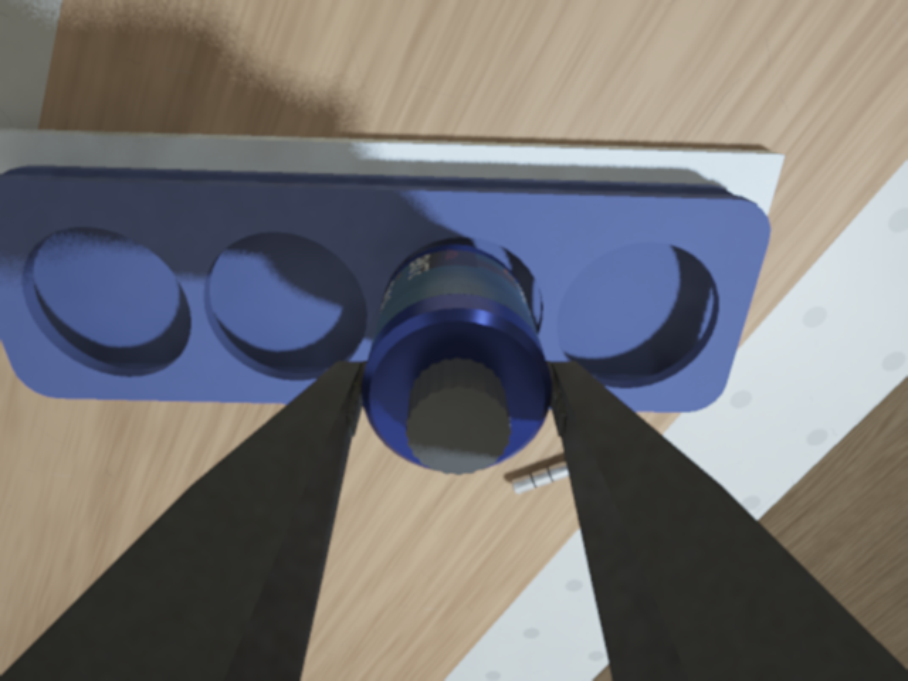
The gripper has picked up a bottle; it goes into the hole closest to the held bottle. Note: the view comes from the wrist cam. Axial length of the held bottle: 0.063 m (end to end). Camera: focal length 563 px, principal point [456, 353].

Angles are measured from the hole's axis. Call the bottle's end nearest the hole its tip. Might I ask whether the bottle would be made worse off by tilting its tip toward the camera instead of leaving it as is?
No
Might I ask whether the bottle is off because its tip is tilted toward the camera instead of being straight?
No
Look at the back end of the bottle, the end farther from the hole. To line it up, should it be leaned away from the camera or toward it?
Away
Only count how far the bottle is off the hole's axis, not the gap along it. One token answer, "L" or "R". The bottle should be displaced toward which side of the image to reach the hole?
R
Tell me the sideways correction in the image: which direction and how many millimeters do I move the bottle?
Right, 2.5 mm
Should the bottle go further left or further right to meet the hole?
right
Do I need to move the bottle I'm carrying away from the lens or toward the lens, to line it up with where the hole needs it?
I need to move it away from the lens.
